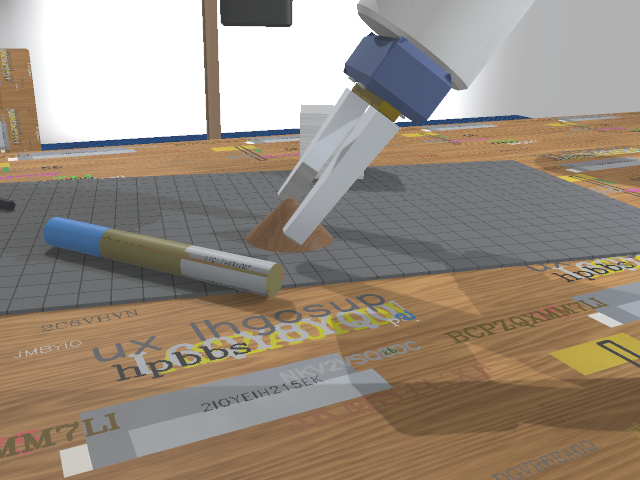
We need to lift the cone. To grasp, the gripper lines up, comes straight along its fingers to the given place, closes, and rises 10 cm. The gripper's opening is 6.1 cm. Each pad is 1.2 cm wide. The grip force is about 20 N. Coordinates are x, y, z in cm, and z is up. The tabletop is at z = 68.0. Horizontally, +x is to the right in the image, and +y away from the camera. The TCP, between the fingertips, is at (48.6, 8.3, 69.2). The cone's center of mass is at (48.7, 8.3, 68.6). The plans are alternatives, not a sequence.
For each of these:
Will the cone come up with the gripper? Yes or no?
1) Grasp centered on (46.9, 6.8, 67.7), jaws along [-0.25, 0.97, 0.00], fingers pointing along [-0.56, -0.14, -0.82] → No
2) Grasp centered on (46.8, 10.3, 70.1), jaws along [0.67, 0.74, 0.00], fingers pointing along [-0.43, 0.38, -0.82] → No
